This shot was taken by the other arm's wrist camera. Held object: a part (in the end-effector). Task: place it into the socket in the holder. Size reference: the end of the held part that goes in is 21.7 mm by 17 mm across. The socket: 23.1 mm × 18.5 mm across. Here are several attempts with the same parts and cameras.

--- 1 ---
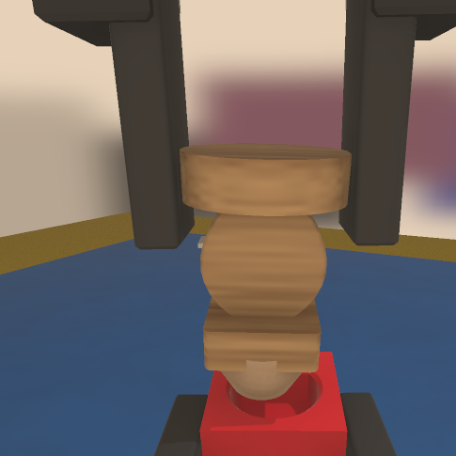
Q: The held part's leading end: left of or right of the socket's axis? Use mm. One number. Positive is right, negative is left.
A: -3.3
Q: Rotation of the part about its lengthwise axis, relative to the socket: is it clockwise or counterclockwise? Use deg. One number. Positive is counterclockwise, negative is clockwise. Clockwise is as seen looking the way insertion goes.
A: 1
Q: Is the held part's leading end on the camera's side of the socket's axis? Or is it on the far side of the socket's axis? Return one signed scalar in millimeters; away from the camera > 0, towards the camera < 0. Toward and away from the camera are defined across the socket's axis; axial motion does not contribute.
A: 0.3
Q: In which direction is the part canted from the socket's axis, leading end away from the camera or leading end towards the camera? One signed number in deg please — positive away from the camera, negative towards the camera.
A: 0
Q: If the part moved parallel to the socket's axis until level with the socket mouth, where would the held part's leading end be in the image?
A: (261, 385)

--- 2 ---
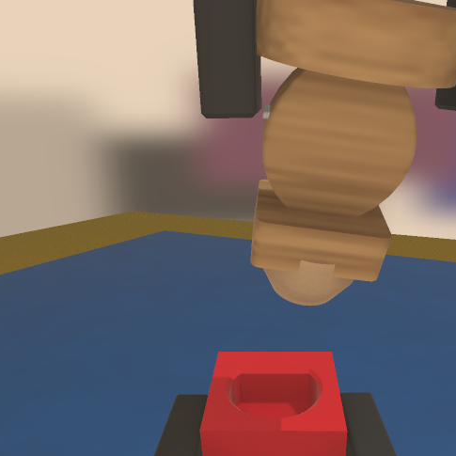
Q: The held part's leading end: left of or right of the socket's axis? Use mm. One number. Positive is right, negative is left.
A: 7.0
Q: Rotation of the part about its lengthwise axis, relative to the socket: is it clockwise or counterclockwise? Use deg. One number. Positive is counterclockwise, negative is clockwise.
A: 2
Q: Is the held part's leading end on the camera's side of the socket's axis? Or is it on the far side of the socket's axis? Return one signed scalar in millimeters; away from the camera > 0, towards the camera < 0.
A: -0.2
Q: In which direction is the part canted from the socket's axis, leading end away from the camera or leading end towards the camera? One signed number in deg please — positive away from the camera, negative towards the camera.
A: 12
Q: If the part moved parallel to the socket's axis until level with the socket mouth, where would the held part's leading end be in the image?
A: (301, 386)

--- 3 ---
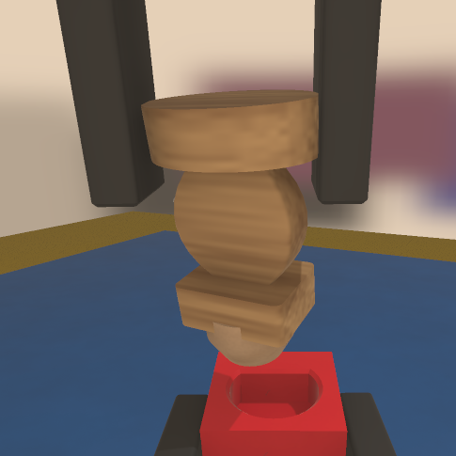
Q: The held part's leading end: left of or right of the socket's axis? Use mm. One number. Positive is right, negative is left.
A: -4.9
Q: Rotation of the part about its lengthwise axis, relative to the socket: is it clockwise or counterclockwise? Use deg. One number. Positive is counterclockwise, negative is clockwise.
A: -25
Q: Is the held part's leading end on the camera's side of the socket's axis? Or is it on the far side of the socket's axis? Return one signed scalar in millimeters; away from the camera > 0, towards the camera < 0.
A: 0.1
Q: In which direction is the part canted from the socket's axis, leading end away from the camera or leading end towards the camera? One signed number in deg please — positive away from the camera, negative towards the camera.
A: 5
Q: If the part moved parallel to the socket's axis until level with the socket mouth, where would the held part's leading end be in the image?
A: (255, 386)

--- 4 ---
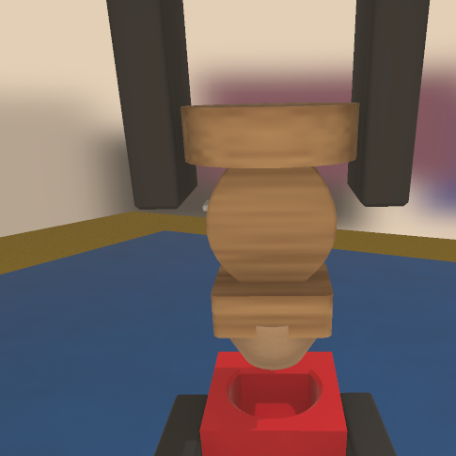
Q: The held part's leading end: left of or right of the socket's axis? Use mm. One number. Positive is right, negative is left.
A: 0.0
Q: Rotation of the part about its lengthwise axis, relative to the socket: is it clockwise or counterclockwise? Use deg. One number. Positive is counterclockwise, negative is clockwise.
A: 0
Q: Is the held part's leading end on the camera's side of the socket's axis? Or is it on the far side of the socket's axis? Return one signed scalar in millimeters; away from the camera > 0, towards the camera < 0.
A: 0.0
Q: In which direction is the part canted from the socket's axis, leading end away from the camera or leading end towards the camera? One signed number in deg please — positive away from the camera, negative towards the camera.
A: 0
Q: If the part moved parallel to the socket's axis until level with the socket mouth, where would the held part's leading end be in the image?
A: (274, 386)

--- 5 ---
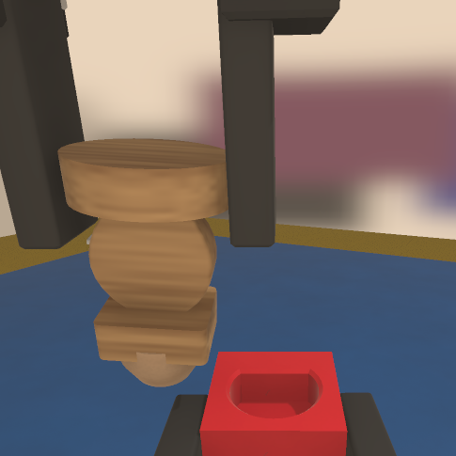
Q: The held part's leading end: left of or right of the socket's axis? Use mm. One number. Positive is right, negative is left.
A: -28.3
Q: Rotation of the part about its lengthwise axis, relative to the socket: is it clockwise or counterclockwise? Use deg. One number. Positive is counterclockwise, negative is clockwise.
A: 0
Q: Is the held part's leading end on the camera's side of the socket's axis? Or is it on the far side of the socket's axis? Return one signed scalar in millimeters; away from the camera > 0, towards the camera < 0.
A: 10.4
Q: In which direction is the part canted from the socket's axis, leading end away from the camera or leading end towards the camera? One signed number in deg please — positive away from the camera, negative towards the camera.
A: 7
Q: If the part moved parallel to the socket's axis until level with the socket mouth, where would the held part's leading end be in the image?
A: (165, 373)

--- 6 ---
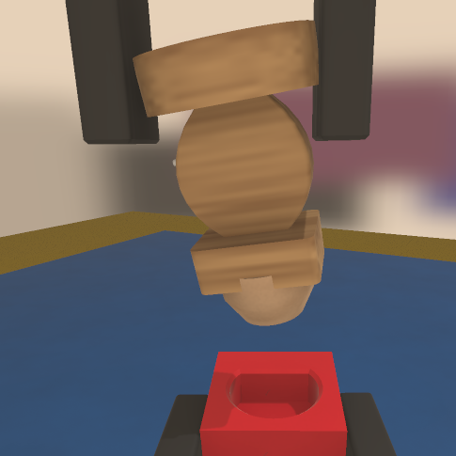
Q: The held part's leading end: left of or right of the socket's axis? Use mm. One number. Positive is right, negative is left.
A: 0.1
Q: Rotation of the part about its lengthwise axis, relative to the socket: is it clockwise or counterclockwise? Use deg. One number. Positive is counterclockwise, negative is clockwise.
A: -8
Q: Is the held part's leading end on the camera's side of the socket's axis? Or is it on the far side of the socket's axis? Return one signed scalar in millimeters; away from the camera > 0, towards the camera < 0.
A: 0.1
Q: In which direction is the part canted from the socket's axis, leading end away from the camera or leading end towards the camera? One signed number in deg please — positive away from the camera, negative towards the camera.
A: 0
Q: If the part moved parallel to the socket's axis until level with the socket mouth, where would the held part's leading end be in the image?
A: (274, 385)

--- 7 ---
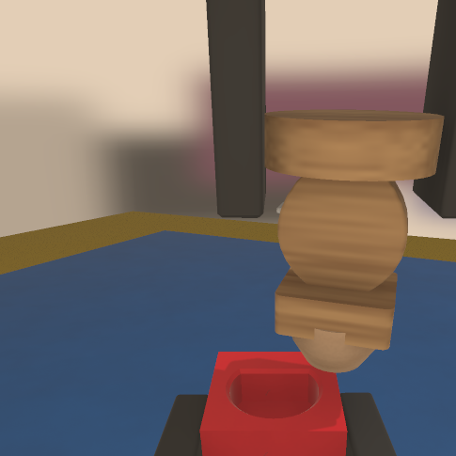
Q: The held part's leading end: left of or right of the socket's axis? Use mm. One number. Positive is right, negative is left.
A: 15.1
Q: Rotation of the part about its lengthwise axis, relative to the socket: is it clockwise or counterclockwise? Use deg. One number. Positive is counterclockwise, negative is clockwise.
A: -15
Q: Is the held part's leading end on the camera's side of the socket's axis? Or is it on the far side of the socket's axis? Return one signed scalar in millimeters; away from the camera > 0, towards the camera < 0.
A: 3.1
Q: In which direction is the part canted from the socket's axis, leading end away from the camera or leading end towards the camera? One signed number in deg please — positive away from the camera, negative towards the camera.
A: 2
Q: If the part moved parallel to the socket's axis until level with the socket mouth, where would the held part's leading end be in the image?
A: (332, 380)
